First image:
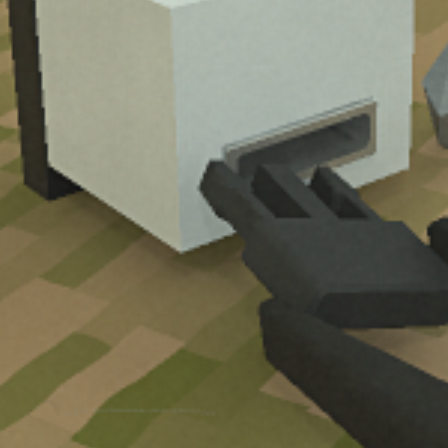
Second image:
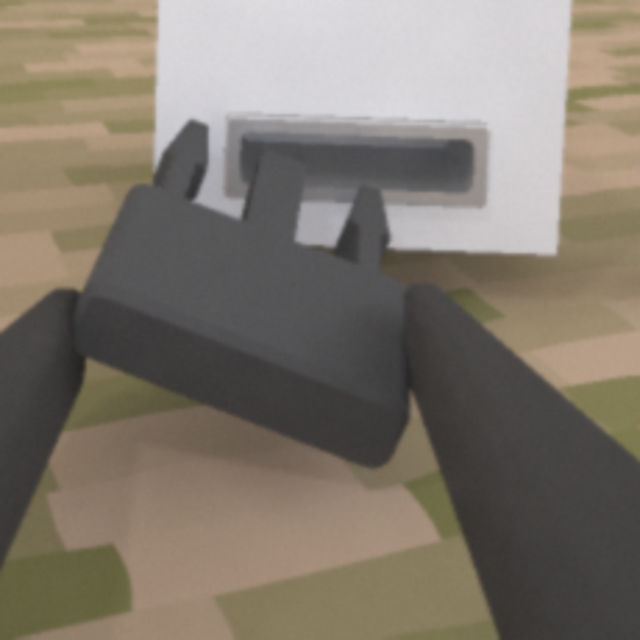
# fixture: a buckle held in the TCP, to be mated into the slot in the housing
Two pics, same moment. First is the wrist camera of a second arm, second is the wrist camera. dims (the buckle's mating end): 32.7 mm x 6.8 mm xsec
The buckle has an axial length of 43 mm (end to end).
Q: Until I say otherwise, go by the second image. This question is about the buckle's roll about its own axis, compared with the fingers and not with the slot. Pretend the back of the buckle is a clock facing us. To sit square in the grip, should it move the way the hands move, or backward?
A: It should move backward, 21°.

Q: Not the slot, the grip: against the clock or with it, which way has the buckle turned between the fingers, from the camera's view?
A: with

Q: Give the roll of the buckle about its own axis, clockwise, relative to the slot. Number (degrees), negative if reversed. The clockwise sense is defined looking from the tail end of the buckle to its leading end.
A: 18

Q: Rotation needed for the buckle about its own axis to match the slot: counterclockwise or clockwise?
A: counterclockwise

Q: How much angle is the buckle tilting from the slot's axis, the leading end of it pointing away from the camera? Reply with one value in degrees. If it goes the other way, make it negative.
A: -9

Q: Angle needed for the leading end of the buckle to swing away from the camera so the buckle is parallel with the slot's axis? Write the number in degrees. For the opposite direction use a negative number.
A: 9

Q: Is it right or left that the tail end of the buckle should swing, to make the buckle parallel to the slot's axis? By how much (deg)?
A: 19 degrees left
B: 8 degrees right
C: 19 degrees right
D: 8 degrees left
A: B

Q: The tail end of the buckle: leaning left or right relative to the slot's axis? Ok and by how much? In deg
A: 8 degrees left
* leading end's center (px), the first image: (265, 177)
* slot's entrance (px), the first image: (305, 151)
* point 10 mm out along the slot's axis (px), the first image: (338, 168)
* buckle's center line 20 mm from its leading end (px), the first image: (321, 236)
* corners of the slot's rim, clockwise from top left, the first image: (236, 156), (370, 111), (369, 147), (237, 194)
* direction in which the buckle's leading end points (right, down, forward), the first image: [-0.43, -0.54, 0.72]
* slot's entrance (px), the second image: (356, 162)
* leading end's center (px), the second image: (277, 174)
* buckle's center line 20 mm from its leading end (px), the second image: (261, 255)
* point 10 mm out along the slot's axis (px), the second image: (363, 186)
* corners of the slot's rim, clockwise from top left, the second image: (240, 131), (475, 140), (472, 193), (238, 184)
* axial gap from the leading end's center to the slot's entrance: 2 mm
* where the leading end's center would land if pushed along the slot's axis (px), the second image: (277, 170)
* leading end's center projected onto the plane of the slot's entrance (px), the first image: (260, 175)
